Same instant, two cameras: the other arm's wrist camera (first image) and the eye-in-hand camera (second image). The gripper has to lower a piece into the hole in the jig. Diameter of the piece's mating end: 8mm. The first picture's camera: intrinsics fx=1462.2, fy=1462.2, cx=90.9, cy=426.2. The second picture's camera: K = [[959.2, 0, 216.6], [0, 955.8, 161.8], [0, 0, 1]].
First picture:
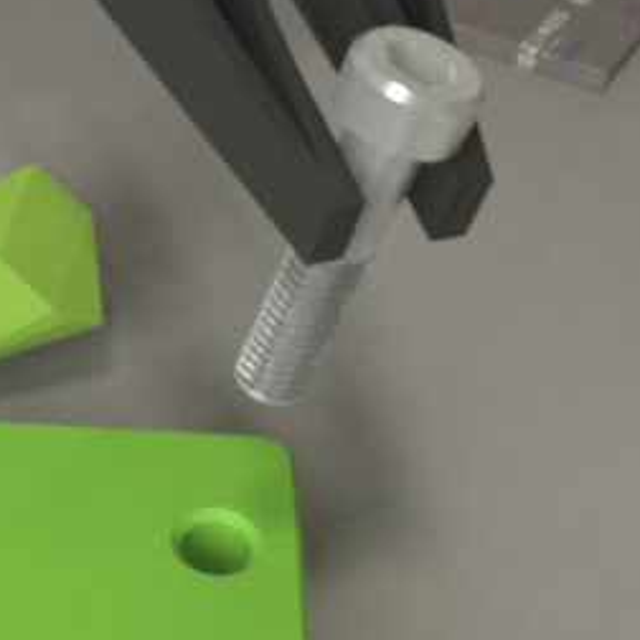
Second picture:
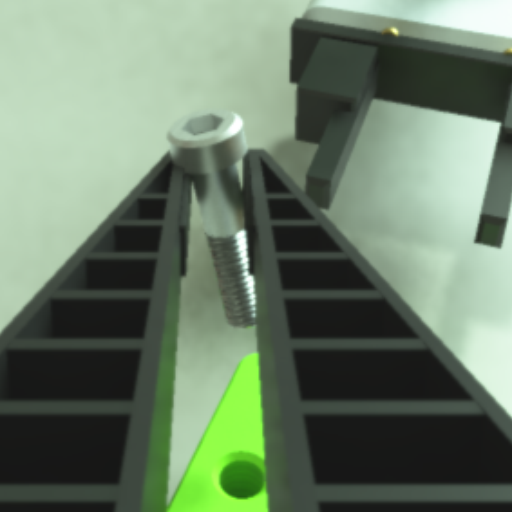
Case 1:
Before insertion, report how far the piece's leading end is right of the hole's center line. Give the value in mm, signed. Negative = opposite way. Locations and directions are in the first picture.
+3.4
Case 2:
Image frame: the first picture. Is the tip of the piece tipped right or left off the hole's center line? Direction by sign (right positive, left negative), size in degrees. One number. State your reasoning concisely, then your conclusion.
Tip at (269, 380)
30 mm back along its center line: (379, 151)
If it were straight, that would be at (305, 134)
The difference has a component of 75.5 px right
At about 11.13 px/mm, that's 75.5 / 11.13 = 6.8 mm
Its rear end leans asin(6.8 / 30) = 13° that way, so its tip points left
Answer: -13
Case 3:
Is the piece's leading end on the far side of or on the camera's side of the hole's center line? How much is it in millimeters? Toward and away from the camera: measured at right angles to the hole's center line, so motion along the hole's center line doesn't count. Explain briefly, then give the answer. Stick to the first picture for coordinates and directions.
The first picture: tip at (269, 380), hole at (216, 541)
The second picture: tip at (247, 316), hole at (241, 475)
Let g be the gap along the axis, d the offset away from the first picture's camera, and s the offset to the right in the first picture
s ≈ 3.4 mm
In the first picture it looks 17.5 mm out along the axis: 0.67 g + 0.74 d - 0.01 s = 17.5
In the second picture it looks 27.5 mm out along the axis: 0.59 g - 0.72 d + 0.35 s = 27.5
Solving: g = 34.9 mm, d = -7.9 mm
Answer: 7.9 mm to the camera's side
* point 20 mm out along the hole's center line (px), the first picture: (231, 426)
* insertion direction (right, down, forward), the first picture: [-0.03, 0.72, 0.69]
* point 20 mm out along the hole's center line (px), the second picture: (243, 407)
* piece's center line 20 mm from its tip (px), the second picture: (226, 224)
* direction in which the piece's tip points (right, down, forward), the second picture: [0.20, 0.86, 0.47]
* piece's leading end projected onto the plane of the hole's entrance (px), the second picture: (244, 439)
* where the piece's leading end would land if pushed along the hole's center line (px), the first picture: (237, 592)
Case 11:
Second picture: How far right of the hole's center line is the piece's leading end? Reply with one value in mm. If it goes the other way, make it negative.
+0.3
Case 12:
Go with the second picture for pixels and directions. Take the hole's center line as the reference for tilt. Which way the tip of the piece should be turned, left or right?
It should be turned to the left.
